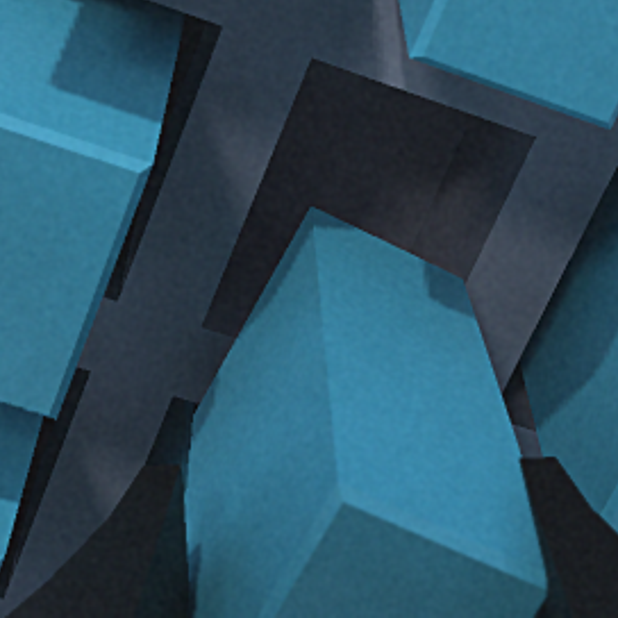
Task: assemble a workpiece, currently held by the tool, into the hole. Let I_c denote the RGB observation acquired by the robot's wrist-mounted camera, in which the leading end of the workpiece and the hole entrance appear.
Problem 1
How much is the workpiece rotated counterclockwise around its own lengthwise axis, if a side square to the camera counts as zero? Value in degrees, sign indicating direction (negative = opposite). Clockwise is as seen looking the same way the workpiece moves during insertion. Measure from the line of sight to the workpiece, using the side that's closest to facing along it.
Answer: -33
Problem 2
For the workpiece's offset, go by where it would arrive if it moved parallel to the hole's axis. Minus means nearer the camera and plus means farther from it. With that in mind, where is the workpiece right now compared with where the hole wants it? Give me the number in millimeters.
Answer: +9 mm
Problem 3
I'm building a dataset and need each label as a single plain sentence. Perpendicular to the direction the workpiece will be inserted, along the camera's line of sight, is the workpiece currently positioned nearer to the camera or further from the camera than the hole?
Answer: It is positioned further from the camera.
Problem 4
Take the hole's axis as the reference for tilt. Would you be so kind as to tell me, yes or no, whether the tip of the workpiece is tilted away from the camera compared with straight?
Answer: Yes
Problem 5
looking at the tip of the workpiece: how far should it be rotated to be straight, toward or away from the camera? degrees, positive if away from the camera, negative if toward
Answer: -6°
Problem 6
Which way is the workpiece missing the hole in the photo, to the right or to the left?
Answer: It's missing it to the left.
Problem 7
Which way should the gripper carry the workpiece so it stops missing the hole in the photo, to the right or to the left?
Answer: It should carry it to the right.
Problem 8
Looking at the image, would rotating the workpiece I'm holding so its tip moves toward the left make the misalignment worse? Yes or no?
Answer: Yes
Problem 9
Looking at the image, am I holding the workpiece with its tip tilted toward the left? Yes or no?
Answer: Yes
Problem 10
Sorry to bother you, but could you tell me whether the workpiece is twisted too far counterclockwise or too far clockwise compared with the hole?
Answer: Clockwise
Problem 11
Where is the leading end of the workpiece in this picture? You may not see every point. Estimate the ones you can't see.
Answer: [326, 344]
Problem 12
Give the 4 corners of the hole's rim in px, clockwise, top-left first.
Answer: [311, 57], [536, 137], [412, 393], [200, 327]
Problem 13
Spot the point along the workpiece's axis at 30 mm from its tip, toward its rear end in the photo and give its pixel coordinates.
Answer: [347, 547]
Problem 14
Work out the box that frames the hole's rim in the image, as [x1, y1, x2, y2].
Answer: [200, 57, 536, 393]
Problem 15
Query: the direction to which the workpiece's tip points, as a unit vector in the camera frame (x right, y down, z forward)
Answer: [-0.09, -0.28, 0.96]
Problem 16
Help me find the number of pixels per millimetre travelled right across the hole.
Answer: 11.7
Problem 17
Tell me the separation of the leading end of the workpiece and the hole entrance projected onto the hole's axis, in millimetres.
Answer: 3 mm
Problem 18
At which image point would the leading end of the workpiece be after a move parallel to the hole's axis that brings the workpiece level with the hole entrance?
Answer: [326, 325]
